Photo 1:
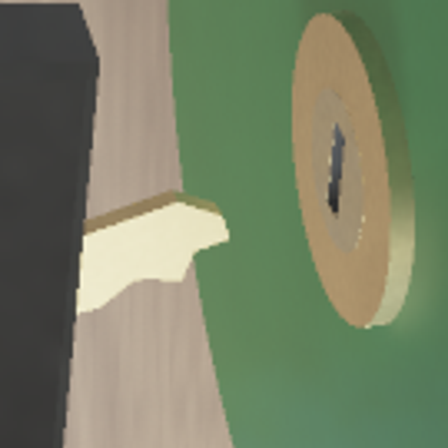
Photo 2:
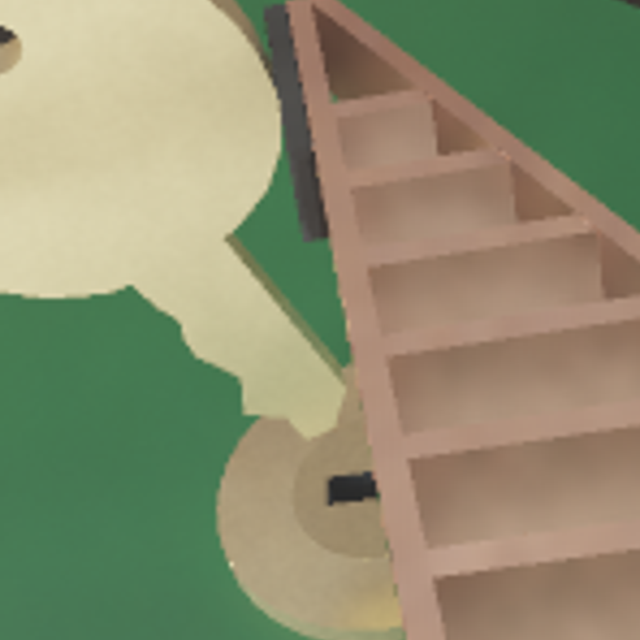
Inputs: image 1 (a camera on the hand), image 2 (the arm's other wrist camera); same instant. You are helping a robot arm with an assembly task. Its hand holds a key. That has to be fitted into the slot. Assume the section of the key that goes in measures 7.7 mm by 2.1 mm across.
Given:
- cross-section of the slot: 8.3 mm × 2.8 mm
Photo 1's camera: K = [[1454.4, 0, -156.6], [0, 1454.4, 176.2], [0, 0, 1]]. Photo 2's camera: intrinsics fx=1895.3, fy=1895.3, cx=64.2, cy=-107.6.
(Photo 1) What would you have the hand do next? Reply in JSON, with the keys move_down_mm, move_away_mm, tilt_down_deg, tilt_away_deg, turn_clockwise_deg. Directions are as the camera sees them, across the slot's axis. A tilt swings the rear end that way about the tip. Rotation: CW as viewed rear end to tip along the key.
{"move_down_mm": -3.1, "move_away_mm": 0.3, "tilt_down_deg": -13, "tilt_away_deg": -6, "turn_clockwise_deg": 7}
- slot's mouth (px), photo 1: (336, 170)
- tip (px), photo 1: (222, 220)
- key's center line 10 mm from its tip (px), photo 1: (106, 261)
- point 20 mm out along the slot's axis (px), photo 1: (92, 197)
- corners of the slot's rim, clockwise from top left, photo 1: (335, 119), (345, 138), (337, 220), (327, 200)
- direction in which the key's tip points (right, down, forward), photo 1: [0.93, -0.34, -0.15]
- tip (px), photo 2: (318, 423)
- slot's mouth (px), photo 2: (378, 484)
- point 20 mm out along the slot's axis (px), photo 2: (311, 297)
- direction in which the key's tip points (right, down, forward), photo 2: [0.55, 0.71, 0.44]
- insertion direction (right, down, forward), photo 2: [0.32, 0.82, 0.48]
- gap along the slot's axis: 9.8 mm
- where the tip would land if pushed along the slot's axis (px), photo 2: (351, 511)
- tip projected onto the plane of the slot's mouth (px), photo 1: (342, 207)
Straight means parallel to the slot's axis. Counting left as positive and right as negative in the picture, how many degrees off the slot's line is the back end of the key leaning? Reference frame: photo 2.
15°
